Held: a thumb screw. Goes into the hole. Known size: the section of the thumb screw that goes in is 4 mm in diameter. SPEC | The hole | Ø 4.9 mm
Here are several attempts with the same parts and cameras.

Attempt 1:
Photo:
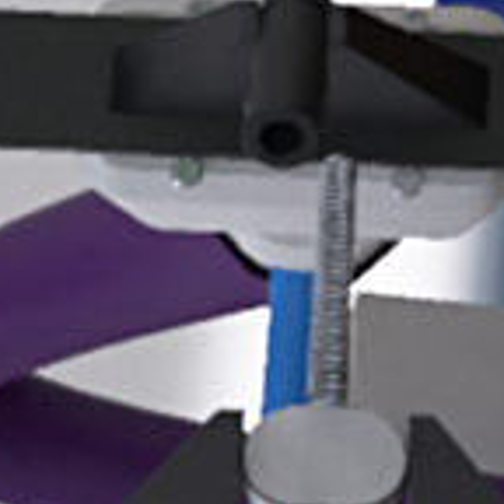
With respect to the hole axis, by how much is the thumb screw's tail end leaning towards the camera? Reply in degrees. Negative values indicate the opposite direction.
-10

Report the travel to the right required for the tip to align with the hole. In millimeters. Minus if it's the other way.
-6.4

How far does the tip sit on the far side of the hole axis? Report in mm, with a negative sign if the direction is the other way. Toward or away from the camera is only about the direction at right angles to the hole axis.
1.7
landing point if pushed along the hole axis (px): (339, 156)
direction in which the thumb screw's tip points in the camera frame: [0.00, -0.66, 0.75]
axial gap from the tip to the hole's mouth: 2.0 mm

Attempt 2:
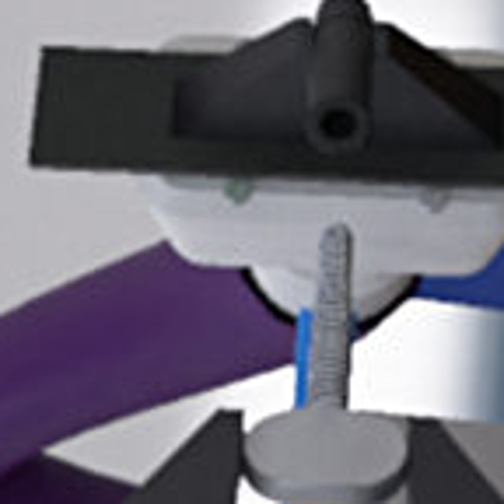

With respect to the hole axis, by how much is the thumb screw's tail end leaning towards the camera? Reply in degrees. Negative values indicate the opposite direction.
2

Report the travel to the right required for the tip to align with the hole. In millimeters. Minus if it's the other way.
-0.3

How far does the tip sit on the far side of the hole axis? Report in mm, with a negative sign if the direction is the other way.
0.1
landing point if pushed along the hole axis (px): (341, 126)
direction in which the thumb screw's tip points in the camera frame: [-0.02, -0.40, 0.91]
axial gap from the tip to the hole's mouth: 24.9 mm

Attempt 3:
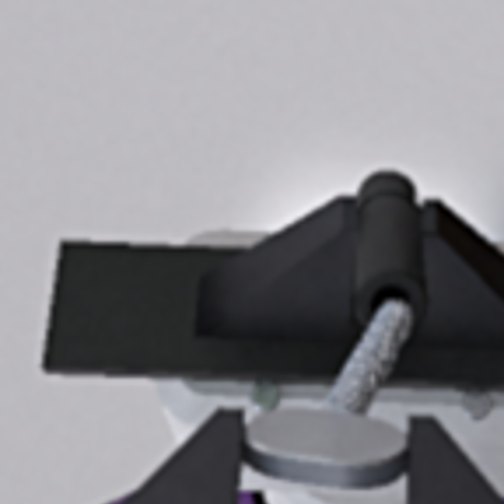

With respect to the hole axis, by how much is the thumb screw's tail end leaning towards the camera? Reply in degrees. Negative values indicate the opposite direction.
10

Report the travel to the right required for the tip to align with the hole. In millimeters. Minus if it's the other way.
-0.4

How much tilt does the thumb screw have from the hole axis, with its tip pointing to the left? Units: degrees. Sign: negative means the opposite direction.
-11

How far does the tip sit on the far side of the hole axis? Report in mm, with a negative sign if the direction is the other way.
-1.8
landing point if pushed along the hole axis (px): (394, 289)
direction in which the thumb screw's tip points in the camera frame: [0.17, -0.11, 0.98]
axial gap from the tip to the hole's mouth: 7.0 mm

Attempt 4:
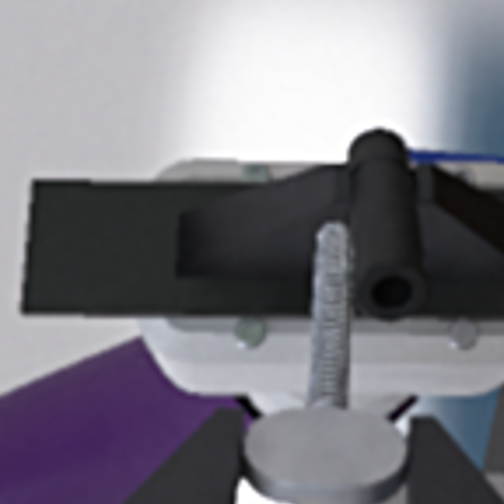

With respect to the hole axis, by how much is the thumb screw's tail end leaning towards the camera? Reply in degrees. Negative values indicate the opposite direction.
1

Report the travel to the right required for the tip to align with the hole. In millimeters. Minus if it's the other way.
5.9

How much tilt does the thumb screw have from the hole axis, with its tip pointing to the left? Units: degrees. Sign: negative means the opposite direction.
-3

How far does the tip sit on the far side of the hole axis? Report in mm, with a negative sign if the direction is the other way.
-8.5
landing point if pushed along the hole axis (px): (336, 235)
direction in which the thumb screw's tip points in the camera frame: [-0.02, -0.40, 0.91]
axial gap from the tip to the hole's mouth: 0.2 mm

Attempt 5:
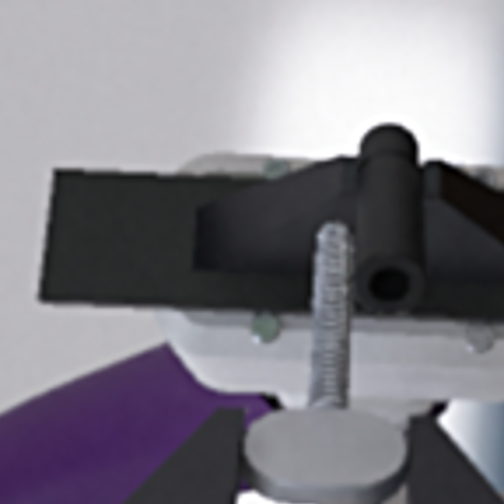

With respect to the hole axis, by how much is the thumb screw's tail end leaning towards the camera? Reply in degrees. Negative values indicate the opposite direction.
0

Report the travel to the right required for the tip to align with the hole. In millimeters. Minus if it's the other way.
6.3

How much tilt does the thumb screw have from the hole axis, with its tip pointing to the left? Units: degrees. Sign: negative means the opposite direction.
0

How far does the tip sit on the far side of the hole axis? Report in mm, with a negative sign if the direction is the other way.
-6.5
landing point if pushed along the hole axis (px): (336, 236)
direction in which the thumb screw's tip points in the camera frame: [-0.02, -0.40, 0.91]
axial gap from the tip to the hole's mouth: 0.2 mm

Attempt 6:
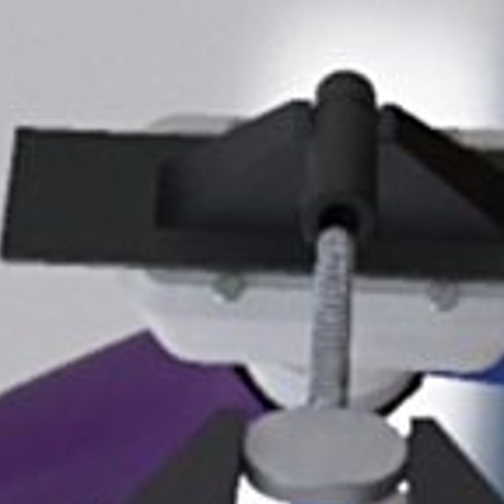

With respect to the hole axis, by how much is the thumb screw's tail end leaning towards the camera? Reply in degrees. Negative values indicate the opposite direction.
1

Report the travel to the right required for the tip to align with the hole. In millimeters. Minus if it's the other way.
0.2

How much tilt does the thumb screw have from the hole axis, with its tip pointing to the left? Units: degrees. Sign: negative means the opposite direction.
0

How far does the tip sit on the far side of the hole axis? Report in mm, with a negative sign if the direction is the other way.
1.2
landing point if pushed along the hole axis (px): (337, 230)
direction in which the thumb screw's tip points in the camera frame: [-0.02, -0.38, 0.92]
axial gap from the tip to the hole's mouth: 2.7 mm

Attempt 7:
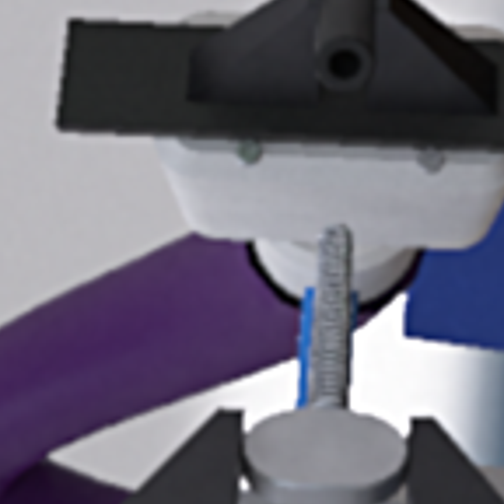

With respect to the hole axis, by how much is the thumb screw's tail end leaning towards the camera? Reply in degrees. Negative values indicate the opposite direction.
0

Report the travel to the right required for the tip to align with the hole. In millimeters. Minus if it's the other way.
0.0

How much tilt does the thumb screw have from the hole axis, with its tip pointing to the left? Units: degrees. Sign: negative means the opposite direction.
0

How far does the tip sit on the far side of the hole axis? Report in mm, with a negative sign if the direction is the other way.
0.0
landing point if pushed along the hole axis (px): (344, 64)
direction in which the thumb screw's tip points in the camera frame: [-0.02, -0.40, 0.91]
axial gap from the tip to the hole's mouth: 45.3 mm

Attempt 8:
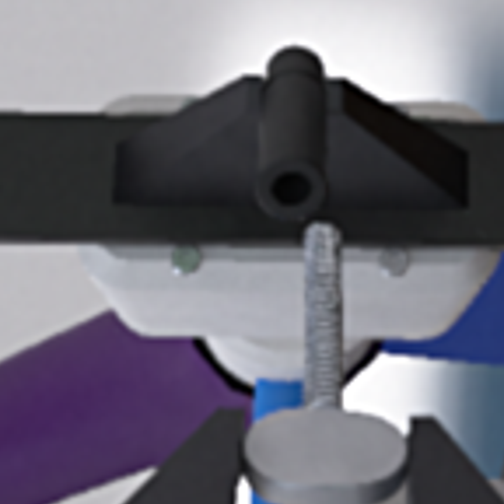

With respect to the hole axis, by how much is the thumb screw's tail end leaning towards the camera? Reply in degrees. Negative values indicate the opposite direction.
0

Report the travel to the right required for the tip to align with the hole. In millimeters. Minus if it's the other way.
-3.6

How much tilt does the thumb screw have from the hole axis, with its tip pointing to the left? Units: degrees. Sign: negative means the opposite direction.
0

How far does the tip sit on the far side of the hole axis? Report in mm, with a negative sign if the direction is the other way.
-0.3
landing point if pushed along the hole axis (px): (322, 187)
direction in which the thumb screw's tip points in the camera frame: [-0.06, -0.40, 0.91]
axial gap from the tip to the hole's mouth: 10.9 mm
